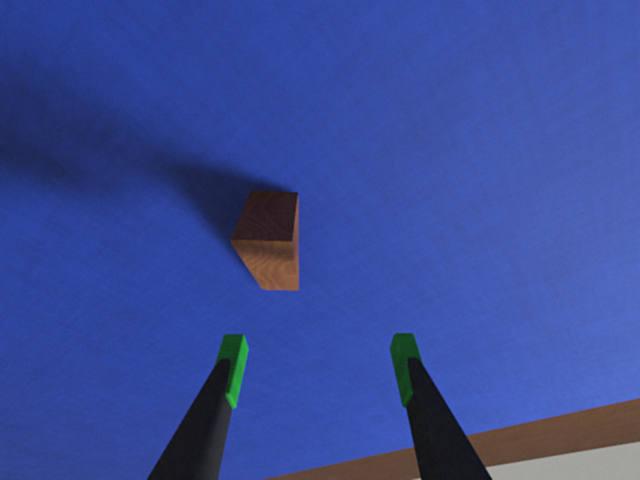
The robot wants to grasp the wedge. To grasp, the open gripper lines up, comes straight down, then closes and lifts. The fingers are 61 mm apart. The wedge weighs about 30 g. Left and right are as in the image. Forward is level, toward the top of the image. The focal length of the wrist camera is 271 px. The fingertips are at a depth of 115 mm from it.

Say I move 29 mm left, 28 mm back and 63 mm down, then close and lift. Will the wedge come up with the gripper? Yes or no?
Yes

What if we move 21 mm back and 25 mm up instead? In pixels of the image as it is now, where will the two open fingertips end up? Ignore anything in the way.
(242, 426) and (395, 425)

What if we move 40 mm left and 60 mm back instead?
(193, 402) and (302, 401)

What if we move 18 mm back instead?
(253, 363) and (384, 362)

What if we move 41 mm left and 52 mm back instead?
(186, 395) and (299, 394)

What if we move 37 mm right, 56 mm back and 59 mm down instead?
(327, 309) and (412, 308)

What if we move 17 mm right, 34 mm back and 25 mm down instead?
(295, 334) and (401, 334)

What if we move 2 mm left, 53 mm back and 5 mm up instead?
(257, 405) and (372, 405)
